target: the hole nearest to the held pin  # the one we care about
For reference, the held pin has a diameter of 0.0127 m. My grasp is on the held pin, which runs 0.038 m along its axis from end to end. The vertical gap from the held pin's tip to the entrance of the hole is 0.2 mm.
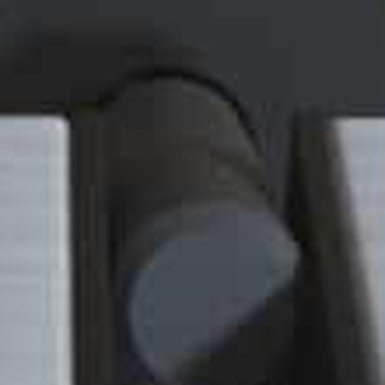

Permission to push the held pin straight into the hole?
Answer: Yes. It's lined up and straight, so push it straight in.
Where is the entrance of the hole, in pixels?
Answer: x=168, y=155
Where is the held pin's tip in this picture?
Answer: x=167, y=155
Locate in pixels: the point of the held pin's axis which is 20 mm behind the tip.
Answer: x=187, y=227
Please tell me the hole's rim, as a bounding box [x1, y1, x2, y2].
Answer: [87, 73, 249, 237]
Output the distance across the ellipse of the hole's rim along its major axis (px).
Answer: 164
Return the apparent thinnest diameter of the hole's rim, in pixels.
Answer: 161
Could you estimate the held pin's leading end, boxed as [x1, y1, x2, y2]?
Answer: [104, 91, 230, 219]
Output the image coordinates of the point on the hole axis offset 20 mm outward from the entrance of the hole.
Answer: x=187, y=225
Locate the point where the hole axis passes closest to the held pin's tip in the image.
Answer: x=168, y=155
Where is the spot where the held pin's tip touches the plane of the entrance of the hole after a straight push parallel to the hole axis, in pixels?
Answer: x=167, y=155
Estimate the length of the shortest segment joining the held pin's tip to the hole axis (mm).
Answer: 0.1
